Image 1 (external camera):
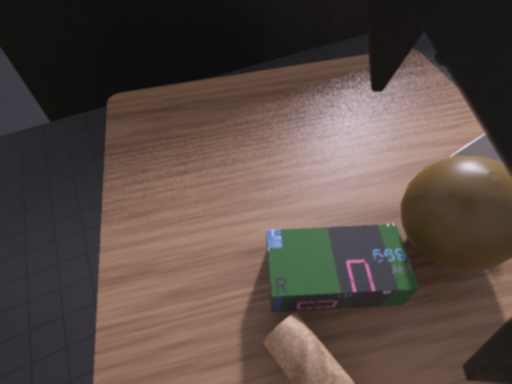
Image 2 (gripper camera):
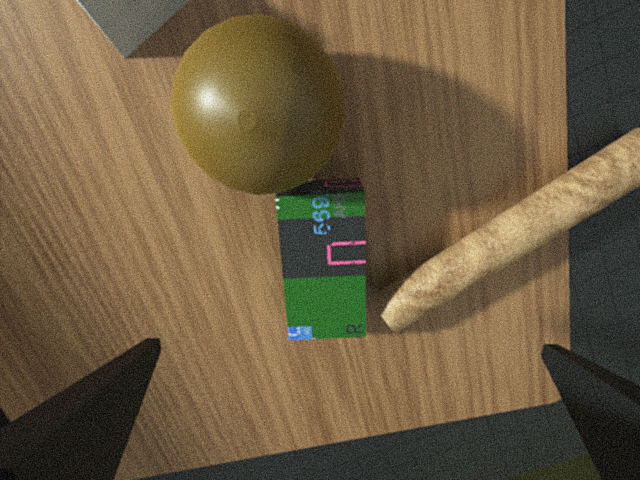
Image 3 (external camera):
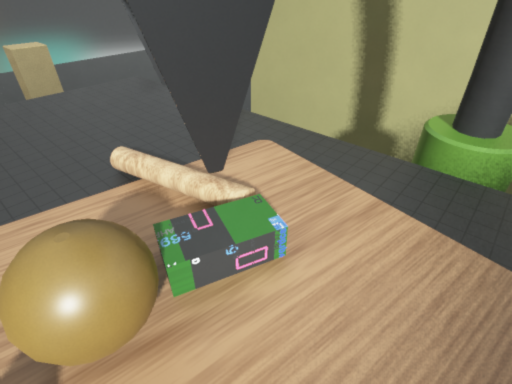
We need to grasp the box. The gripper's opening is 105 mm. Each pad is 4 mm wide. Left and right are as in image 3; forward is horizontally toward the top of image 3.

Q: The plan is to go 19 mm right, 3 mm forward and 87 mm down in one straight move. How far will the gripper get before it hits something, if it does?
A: About 70 mm
